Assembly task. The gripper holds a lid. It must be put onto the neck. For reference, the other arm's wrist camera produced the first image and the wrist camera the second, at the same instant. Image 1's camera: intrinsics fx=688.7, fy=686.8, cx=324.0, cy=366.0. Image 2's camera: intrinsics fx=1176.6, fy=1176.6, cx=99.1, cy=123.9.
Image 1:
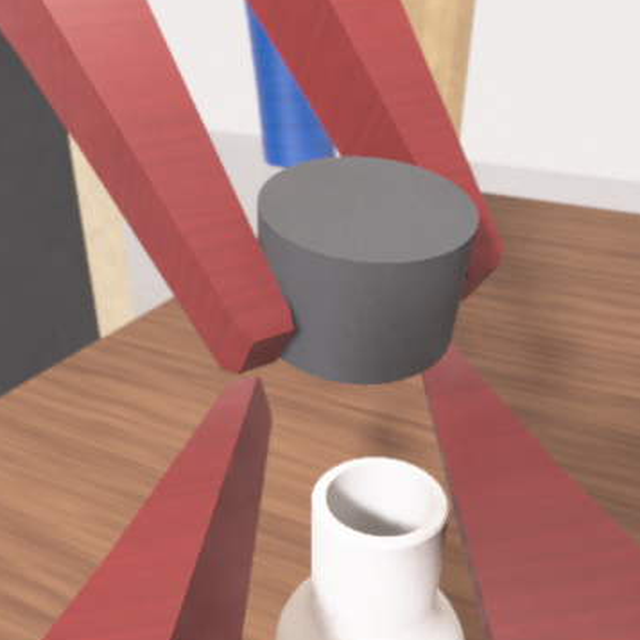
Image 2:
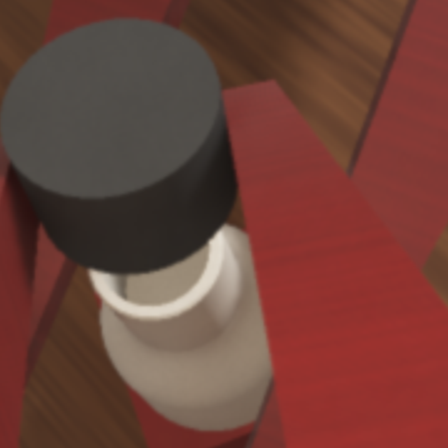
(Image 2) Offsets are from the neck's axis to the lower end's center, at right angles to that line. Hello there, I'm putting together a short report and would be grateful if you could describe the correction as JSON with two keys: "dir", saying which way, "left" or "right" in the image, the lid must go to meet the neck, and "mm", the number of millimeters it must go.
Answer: {"dir": "left", "mm": 4.8}

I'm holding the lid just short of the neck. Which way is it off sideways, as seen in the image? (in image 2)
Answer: Right.

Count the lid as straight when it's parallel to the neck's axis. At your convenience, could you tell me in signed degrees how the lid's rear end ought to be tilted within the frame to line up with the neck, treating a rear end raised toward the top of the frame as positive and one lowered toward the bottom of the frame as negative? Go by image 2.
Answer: -11°

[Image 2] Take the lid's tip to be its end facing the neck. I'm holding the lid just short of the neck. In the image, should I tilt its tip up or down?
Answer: Up

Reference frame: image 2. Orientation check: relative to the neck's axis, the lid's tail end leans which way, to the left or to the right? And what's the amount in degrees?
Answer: Right, 2 degrees

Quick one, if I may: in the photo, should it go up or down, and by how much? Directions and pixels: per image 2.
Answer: Up, 2.4 mm
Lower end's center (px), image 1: (354, 321)
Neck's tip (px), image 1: (380, 497)
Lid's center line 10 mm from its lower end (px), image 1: (361, 259)
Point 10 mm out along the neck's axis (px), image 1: (384, 447)
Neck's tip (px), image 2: (153, 251)
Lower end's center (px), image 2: (137, 186)
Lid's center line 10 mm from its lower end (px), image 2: (121, 142)
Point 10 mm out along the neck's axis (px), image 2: (138, 228)
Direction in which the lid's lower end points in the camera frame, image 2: [0.22, 0.59, 0.77]
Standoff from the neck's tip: 31.2 mm
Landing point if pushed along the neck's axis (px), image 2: (184, 263)
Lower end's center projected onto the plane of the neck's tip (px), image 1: (346, 496)

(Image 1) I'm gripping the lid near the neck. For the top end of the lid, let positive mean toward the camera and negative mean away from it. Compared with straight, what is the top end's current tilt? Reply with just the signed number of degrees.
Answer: 11
